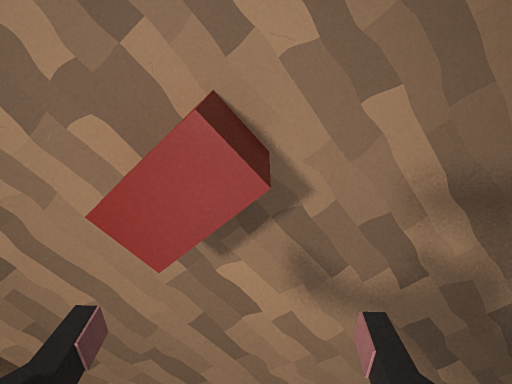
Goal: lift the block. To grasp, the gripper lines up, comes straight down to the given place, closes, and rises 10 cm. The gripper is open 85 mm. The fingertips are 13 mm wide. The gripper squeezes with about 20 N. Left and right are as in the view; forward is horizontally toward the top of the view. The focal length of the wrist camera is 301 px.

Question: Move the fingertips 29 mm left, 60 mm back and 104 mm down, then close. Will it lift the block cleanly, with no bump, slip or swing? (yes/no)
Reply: no

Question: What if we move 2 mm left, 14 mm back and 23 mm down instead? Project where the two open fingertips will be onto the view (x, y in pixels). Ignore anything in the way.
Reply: (132, 295) and (330, 299)

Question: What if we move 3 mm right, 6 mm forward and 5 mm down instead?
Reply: (117, 293) and (364, 299)

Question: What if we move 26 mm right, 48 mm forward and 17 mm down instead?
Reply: (176, 169) and (451, 173)
